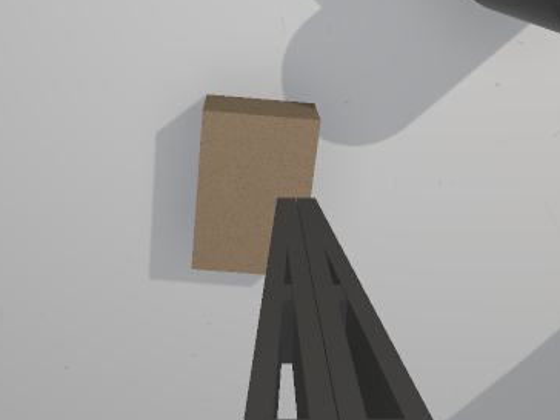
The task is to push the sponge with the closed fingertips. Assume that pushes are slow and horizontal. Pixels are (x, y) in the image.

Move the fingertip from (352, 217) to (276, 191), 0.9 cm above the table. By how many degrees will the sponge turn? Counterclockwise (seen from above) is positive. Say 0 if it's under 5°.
0
